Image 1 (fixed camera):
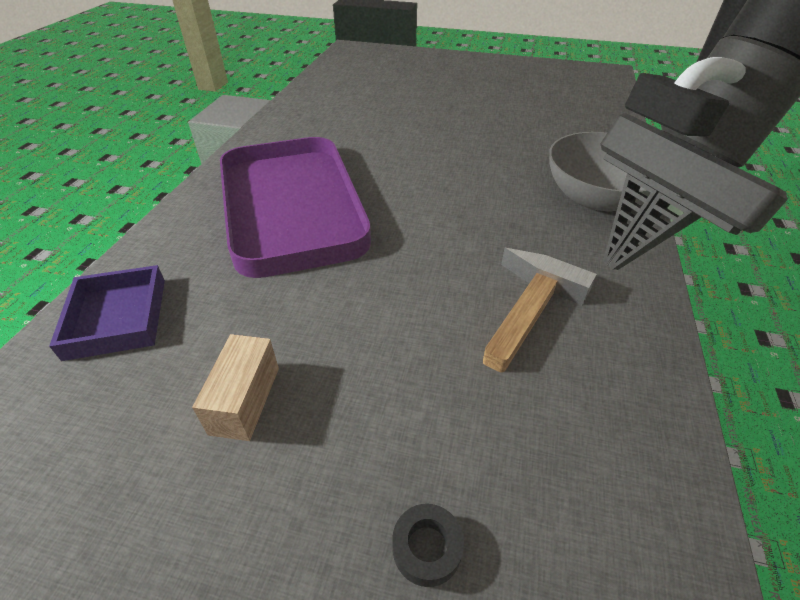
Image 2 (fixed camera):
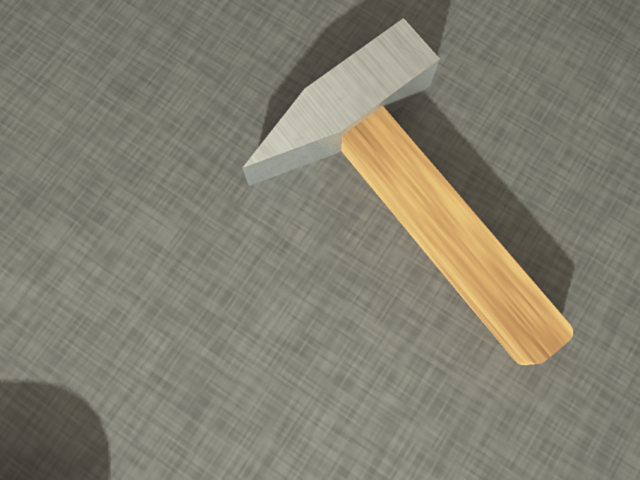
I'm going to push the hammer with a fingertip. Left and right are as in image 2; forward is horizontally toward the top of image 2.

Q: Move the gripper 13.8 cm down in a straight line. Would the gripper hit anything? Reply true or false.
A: true
